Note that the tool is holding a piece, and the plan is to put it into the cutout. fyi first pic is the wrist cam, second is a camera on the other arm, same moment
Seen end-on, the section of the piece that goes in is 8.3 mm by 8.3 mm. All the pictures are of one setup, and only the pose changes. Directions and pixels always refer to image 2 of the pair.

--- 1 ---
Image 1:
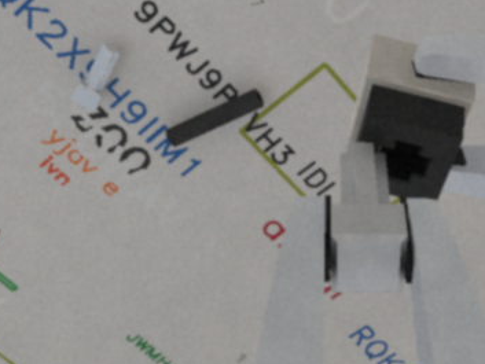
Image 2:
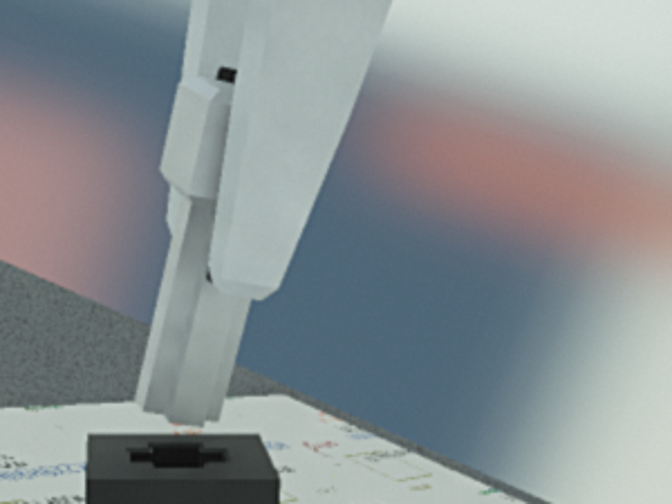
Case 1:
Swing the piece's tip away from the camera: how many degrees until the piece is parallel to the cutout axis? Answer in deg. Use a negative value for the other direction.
-5

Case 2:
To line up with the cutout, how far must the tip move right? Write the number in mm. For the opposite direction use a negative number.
0.2

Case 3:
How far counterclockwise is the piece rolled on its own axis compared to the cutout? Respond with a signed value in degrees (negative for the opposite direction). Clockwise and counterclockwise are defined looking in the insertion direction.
12

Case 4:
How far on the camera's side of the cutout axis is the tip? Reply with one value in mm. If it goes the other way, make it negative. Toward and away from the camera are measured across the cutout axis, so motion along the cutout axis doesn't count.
-7.7

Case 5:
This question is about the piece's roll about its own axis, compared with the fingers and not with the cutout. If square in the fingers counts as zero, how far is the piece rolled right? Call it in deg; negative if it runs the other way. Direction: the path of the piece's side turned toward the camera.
1

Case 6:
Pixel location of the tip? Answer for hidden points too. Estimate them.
[176, 411]

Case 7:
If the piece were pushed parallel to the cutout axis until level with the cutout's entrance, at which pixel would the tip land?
[176, 436]

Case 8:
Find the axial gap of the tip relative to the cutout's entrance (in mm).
2.7 mm

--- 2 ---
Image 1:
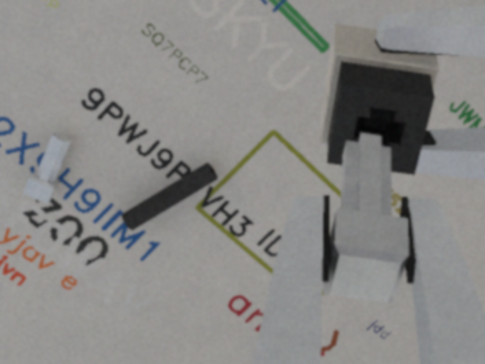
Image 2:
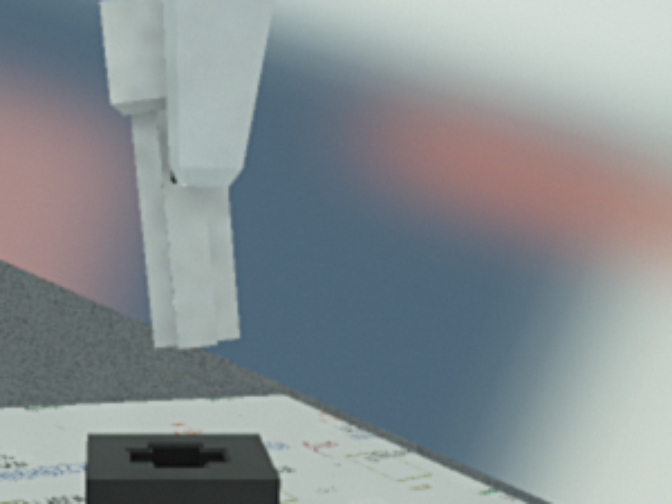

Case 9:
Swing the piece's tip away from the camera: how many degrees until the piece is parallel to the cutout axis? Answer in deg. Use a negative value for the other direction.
0

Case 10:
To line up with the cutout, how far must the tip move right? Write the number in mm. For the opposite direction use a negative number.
-1.6

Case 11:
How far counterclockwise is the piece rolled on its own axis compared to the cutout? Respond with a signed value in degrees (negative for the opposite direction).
-1

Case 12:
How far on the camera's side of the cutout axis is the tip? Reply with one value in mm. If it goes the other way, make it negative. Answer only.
-3.2

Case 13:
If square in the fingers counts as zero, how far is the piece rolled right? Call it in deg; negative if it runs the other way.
-8

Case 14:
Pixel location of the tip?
[196, 339]

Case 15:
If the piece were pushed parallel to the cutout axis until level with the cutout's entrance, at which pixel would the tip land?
[193, 447]

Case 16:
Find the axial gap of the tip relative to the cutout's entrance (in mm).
10.8 mm

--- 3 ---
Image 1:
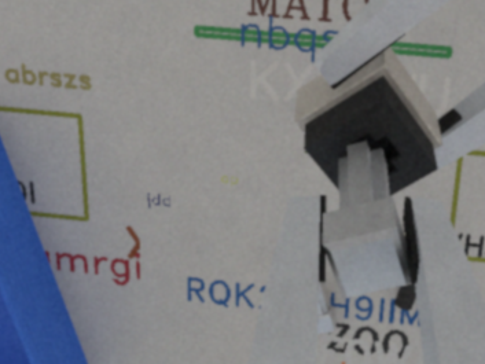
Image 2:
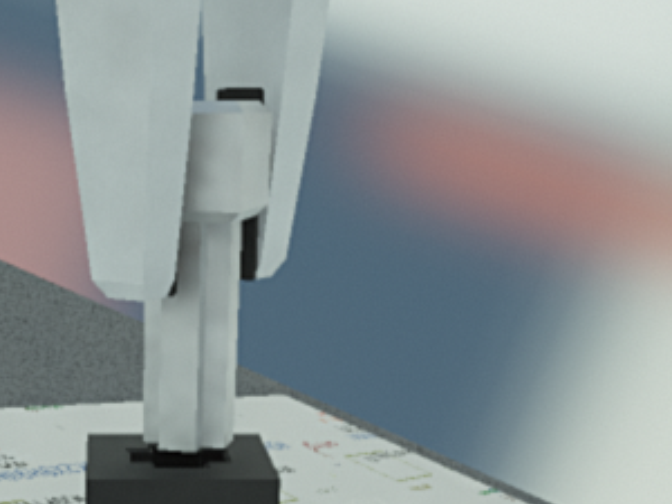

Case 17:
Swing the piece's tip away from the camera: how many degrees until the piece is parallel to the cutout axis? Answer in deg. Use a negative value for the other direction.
0

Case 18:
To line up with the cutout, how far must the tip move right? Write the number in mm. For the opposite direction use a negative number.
-1.0

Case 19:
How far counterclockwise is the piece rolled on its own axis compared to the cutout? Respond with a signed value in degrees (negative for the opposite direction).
-19

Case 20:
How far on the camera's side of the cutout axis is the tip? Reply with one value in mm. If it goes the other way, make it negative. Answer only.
-1.4

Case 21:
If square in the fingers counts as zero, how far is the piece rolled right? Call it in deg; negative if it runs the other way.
18

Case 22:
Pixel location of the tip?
[188, 440]

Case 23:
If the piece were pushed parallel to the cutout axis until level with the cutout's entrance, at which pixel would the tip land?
[187, 451]

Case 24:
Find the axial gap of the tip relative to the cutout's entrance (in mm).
1.1 mm

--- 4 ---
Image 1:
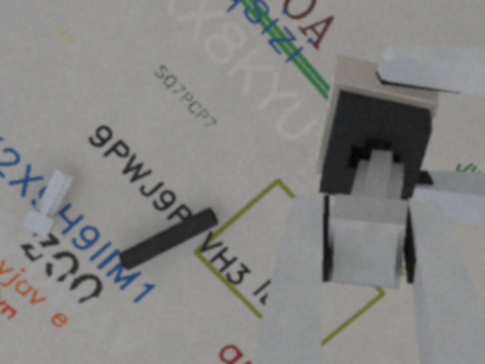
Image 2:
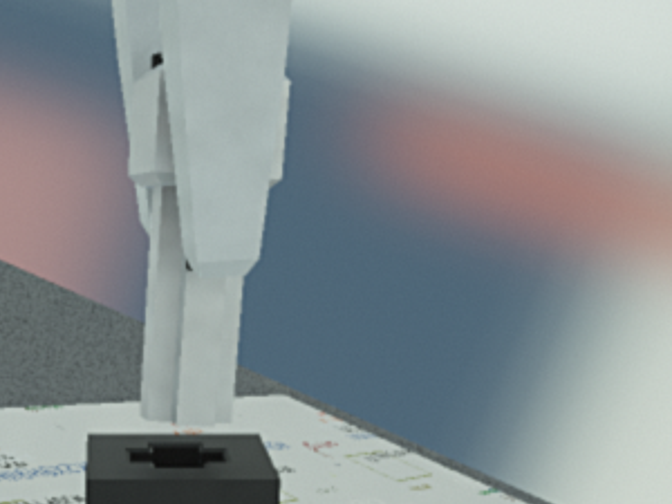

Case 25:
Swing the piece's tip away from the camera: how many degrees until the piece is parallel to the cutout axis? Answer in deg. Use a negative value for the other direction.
5

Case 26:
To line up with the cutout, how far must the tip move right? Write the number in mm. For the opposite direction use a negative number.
-0.6

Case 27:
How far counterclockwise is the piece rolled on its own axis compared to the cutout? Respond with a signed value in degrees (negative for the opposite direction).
10

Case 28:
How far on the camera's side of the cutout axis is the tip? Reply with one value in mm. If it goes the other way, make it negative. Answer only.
1.3

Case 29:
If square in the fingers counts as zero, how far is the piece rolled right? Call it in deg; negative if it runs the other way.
0

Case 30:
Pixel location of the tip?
[185, 419]

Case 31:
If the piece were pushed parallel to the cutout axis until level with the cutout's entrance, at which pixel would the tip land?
[184, 458]

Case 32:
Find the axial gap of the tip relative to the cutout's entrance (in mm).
3.9 mm

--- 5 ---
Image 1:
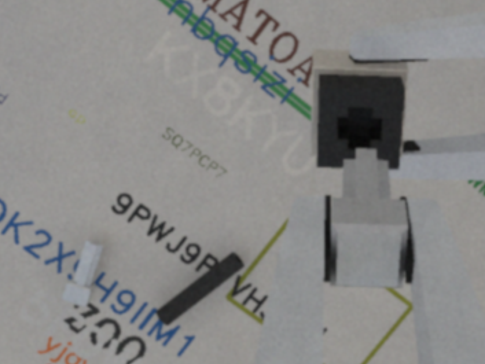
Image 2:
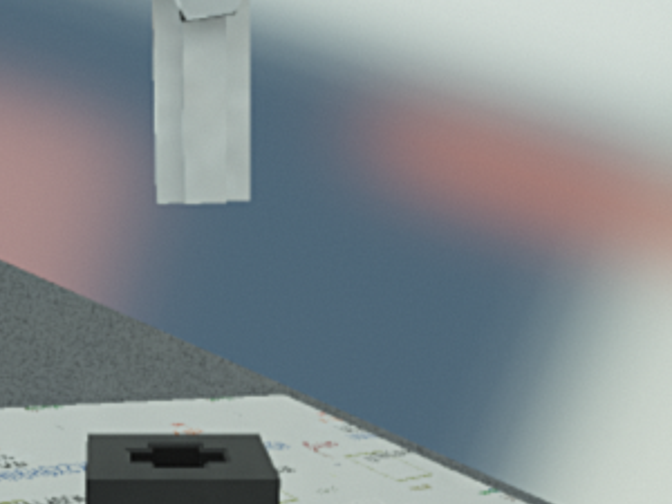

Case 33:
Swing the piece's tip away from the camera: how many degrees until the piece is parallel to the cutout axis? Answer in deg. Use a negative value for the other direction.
1

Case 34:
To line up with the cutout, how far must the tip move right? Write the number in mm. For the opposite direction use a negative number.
-1.8

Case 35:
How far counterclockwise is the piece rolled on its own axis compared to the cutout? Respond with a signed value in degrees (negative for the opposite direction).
0

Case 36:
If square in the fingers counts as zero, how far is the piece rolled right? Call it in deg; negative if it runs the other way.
0

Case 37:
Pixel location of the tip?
[202, 200]

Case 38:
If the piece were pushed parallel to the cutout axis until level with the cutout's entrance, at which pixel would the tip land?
[195, 455]

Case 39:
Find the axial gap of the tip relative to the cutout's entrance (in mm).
24.1 mm
